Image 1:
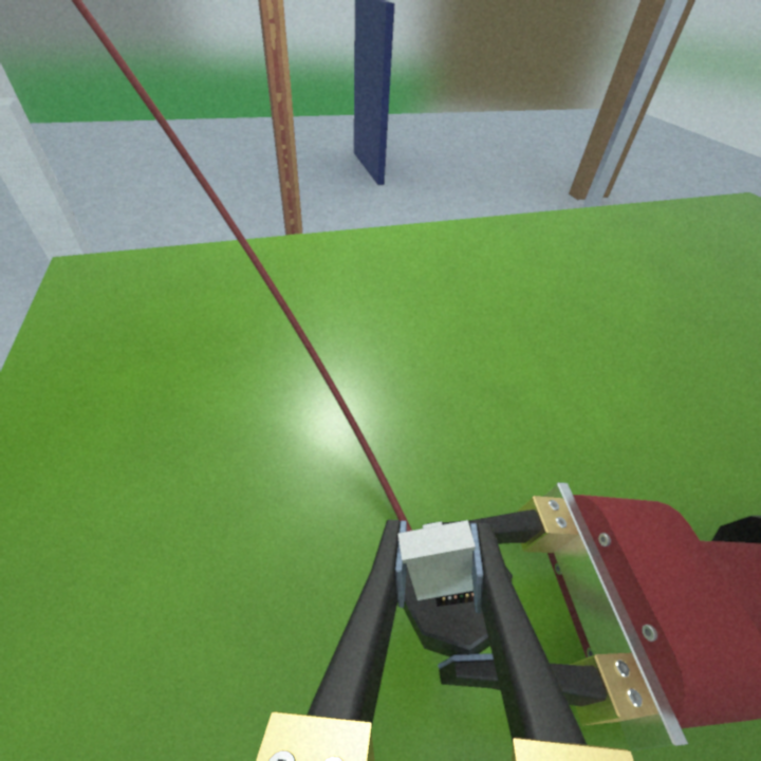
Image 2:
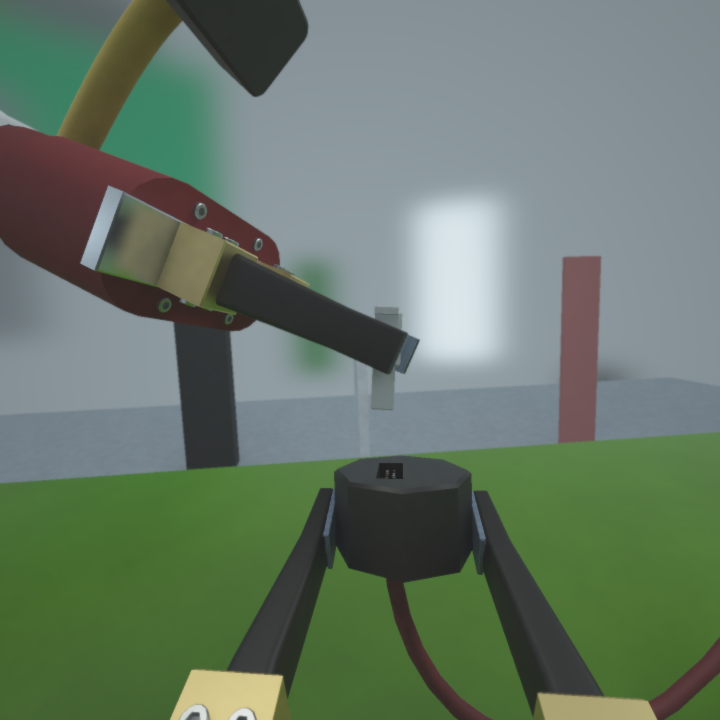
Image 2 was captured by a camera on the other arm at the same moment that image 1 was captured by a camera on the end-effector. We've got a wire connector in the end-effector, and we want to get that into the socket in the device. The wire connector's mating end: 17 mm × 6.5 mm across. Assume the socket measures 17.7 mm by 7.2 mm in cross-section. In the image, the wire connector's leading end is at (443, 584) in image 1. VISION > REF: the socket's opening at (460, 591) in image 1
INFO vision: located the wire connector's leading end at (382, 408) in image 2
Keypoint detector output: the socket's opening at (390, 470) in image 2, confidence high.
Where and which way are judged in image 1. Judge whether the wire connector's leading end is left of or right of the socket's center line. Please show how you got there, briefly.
Tip at (443, 584), socket at (460, 591)
Gap along the axis ≈ 16.9 mm
Pushed straight in, it lands at (443, 601)
Its miss has a component of 17.2 px left
Scale that way ≈ 3.08 px/mm
Offset = 17.2 / 3.08 = 5.6 mm
Answer: left
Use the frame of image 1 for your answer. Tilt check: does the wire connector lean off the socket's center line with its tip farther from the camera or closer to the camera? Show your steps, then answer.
If it were straight, the wire connector would be seen about 17° from end-on
It's seen about 20° from end-on
Its back end leans 20 - 17 = 3° farther from the camera, so its tip points closer to the camera
Answer: closer
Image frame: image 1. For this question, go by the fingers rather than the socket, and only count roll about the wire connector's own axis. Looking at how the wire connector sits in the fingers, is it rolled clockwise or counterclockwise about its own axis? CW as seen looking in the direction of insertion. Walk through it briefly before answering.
Across its tip, its midline runs from (416, 589) to (471, 579)
Square in the fingers, that would run from (415, 583) to (472, 585)
So it's rolled about 12° counterclockwise
Answer: counterclockwise
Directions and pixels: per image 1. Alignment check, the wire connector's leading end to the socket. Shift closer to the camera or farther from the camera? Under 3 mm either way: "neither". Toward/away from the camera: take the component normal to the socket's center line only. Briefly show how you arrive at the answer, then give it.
Image 1: tip at (443, 584), socket at (460, 591)
Image 2: tip at (382, 408), socket at (390, 470)
Let g be the gap along the axis, d the offset away from image 1's camera, and s the offset to the right in image 1
s ≈ -5.6 mm
In image 1 it looks 0.8 mm out along the axis: 0.29 g + 0.96 d + 0.06 s = 0.8
In image 2 it looks 18.0 mm out along the axis: 0.97 g - 0.08 d - 0.23 s = 18.0
Solving: g = 16.9 mm, d = -3.9 mm
Answer: farther
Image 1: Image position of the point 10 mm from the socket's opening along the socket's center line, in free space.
(462, 581)
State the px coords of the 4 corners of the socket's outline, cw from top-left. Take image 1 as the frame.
(432, 583), (484, 576), (490, 599), (436, 606)
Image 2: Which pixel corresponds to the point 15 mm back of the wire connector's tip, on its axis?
(384, 359)
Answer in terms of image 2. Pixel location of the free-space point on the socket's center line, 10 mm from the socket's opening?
(389, 435)
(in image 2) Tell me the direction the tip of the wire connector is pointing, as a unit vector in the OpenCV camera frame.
[-0.05, 0.99, -0.10]
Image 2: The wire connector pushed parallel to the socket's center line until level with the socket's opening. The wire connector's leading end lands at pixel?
(383, 464)
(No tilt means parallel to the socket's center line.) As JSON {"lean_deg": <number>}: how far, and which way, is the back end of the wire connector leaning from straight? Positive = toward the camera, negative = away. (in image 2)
{"lean_deg": -4}
